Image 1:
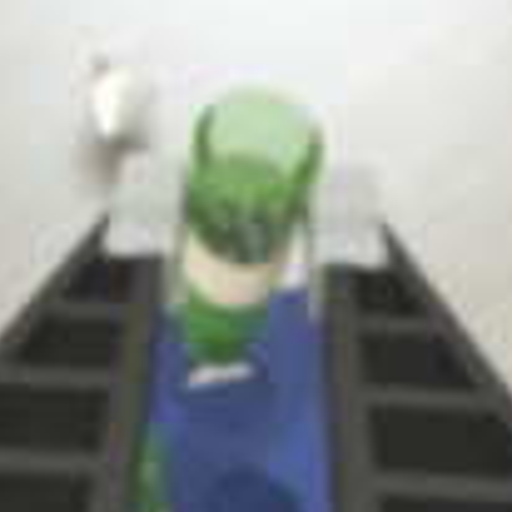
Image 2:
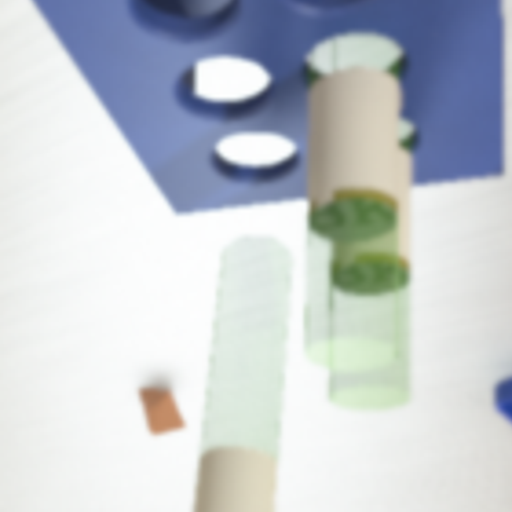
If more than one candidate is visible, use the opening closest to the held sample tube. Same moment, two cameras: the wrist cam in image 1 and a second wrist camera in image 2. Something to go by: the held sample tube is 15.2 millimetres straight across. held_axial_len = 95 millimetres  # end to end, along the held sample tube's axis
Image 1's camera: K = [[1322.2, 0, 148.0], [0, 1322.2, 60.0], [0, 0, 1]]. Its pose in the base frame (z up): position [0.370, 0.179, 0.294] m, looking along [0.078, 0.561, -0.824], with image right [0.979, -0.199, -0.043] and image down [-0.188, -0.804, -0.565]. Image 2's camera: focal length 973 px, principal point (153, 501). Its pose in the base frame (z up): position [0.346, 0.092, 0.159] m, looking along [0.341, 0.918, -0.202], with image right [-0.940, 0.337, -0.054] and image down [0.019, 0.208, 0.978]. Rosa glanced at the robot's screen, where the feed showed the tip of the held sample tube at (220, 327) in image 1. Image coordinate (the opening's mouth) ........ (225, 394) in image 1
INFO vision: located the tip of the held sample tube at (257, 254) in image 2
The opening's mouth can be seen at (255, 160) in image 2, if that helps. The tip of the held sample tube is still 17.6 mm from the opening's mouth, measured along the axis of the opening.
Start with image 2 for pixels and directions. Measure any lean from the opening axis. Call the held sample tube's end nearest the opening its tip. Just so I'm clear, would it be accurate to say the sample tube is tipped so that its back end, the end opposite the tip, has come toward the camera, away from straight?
Yes
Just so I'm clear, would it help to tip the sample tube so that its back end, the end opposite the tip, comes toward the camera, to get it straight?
No
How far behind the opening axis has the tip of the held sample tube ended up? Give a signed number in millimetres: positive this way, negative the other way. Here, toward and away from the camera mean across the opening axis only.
6.1
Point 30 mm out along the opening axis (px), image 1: (225, 331)
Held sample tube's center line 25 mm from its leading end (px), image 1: (227, 293)
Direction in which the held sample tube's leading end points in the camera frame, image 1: [0.00, 0.41, 0.91]
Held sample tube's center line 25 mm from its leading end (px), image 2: (247, 359)
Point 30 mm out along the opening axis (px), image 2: (250, 298)
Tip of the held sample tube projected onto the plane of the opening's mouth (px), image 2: (260, 176)
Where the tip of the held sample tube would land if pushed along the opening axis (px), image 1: (219, 363)
